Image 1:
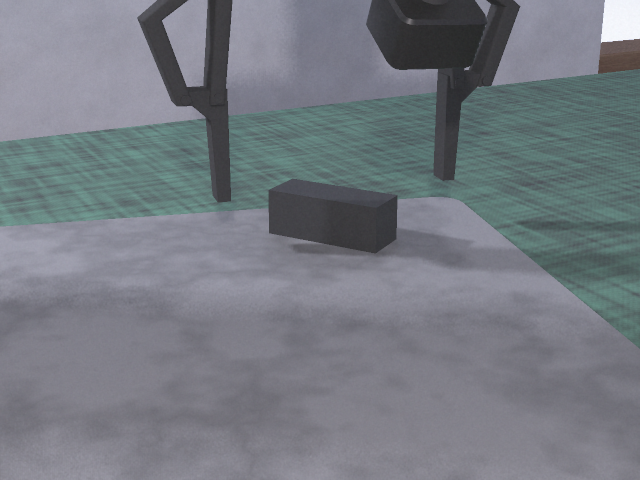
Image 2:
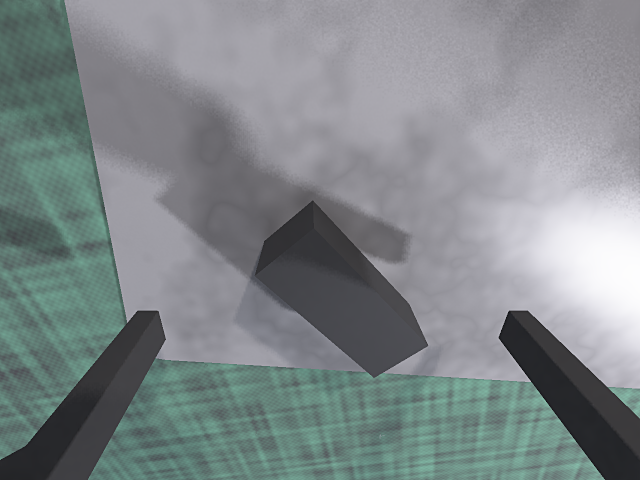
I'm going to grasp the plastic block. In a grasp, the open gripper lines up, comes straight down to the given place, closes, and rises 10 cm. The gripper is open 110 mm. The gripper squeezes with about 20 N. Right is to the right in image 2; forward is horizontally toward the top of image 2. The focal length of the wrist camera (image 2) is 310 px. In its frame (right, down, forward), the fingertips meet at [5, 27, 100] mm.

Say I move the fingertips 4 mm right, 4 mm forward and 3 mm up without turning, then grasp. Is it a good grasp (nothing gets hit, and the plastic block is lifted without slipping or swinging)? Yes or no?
No

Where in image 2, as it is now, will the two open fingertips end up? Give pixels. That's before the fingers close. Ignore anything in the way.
[169, 322] and [525, 321]

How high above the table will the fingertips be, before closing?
27 mm

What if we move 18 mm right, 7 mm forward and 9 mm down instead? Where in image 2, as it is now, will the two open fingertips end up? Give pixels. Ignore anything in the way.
[224, 291] and [545, 291]
